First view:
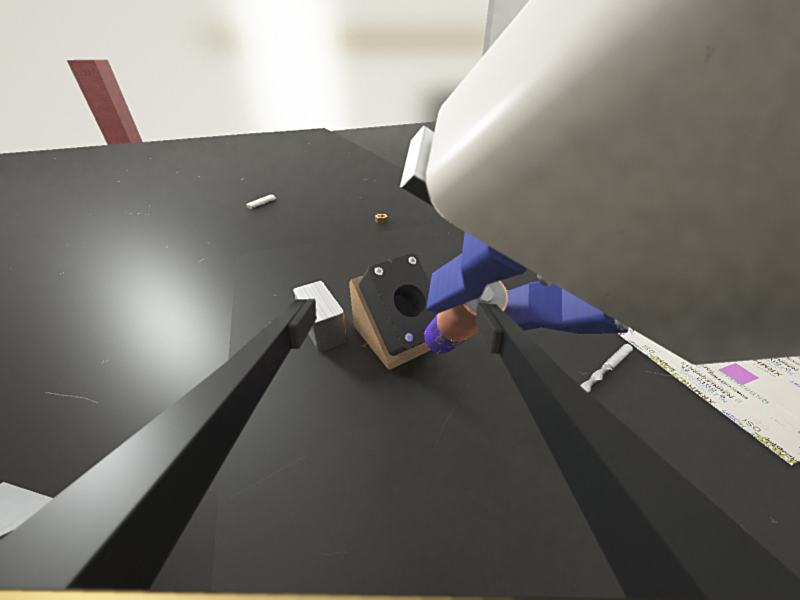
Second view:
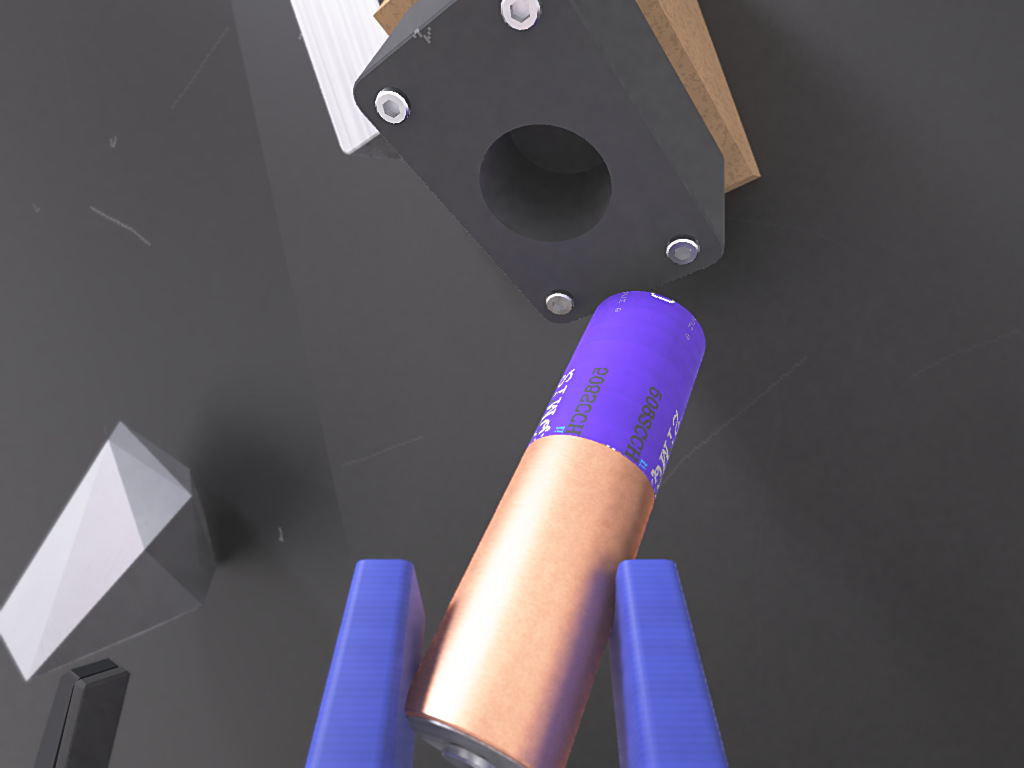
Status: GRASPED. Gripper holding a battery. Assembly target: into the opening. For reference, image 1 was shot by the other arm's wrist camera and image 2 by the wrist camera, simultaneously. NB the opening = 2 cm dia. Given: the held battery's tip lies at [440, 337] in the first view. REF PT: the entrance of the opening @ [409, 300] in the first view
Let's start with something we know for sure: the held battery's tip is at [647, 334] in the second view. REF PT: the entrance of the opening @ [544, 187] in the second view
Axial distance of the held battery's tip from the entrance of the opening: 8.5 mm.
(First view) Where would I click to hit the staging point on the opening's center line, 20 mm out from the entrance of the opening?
[423, 288]

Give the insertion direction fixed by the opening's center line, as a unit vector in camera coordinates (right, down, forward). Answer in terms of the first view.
[-0.33, 0.31, 0.89]

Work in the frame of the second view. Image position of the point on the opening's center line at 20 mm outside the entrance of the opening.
[518, 273]

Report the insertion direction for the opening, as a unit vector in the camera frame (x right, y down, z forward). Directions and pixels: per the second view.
[0.20, -0.75, 0.63]

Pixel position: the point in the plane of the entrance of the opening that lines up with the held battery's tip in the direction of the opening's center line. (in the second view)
[651, 298]

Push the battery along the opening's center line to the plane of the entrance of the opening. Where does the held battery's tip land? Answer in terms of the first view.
[433, 340]

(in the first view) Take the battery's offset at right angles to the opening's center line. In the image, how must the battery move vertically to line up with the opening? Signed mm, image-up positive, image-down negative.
+22 mm

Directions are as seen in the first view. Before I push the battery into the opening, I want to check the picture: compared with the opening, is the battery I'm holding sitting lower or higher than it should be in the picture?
lower

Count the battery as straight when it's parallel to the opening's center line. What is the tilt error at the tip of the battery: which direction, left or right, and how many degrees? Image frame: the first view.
Right, 12°

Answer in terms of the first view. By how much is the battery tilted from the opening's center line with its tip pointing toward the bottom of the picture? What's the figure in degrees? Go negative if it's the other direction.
1

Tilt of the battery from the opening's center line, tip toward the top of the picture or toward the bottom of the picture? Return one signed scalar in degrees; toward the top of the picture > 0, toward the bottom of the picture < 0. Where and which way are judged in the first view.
-1
